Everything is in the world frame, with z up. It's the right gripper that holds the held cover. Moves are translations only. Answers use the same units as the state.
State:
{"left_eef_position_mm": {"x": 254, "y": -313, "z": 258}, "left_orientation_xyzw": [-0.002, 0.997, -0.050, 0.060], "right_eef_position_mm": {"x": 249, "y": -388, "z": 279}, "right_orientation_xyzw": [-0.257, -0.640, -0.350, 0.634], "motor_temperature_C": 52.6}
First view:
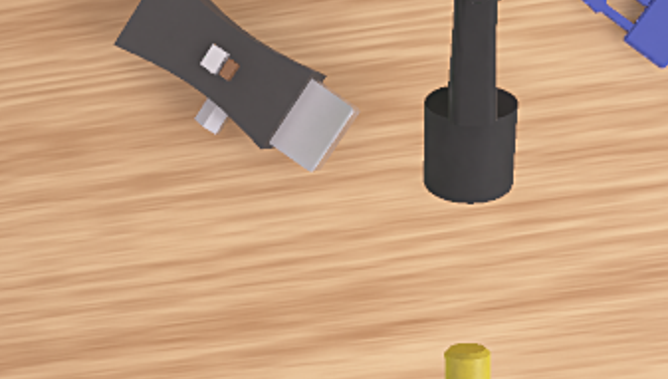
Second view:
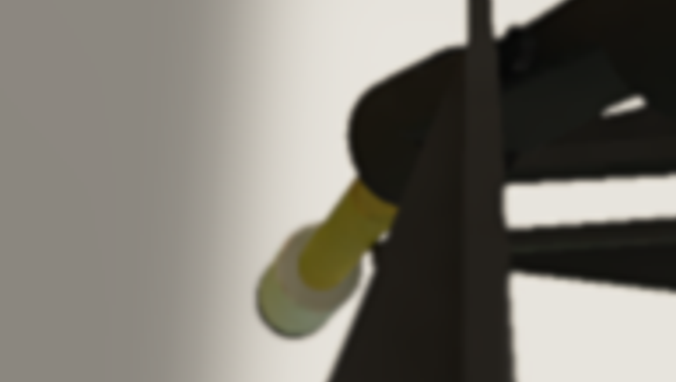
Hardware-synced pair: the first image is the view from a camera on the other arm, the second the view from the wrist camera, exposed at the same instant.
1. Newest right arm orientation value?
[-0.257, -0.640, -0.350, 0.634]
